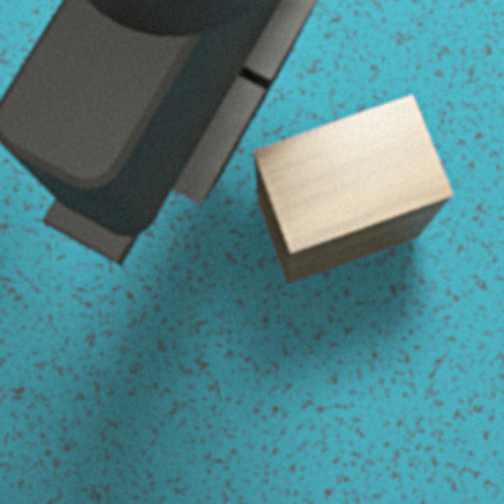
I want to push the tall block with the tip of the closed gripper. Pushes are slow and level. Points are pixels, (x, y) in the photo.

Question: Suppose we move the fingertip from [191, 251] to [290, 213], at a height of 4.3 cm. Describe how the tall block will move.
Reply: It slides along with almost no turn.
